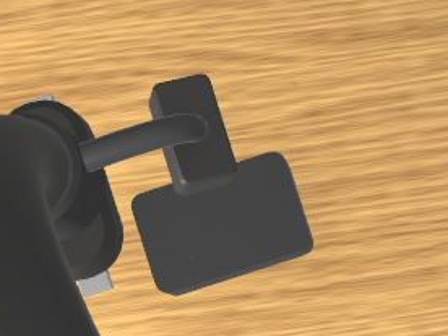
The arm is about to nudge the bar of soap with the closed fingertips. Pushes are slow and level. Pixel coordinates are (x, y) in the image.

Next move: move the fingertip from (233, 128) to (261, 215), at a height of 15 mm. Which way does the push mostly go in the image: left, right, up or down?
down

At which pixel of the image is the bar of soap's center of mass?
(223, 224)

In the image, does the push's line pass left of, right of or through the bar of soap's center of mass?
Right of it

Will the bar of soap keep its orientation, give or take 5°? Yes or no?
No
